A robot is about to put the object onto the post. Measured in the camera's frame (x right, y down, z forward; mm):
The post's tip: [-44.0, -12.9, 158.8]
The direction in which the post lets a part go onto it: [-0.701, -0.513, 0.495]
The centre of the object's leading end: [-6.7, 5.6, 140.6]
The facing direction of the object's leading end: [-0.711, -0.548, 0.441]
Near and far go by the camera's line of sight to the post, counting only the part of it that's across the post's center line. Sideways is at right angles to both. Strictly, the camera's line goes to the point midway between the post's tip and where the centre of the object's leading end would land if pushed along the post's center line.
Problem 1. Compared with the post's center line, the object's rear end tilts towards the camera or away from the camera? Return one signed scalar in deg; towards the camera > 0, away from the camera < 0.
-3.6
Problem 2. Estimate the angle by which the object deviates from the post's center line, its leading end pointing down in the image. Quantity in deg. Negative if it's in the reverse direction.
-0.9
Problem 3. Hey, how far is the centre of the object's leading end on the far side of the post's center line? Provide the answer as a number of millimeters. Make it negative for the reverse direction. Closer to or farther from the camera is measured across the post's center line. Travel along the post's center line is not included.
+3.7
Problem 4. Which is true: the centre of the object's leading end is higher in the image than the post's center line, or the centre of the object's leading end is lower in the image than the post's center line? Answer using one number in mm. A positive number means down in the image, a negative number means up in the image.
-7.6
